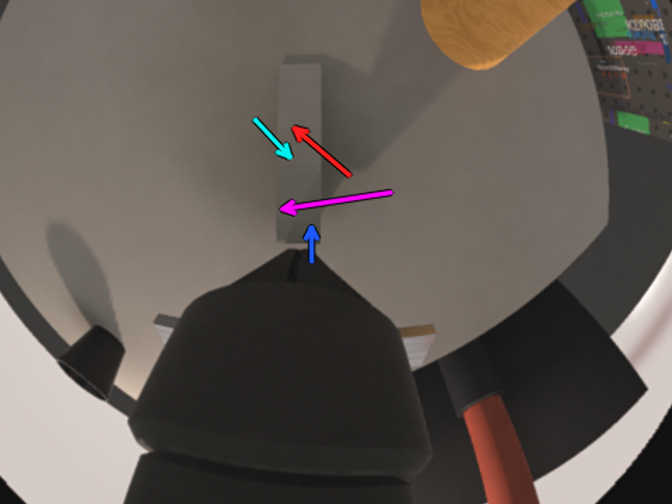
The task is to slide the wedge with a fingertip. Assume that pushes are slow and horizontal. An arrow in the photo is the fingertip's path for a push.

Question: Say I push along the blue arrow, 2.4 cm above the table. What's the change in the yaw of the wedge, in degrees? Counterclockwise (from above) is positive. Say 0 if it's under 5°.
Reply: 0
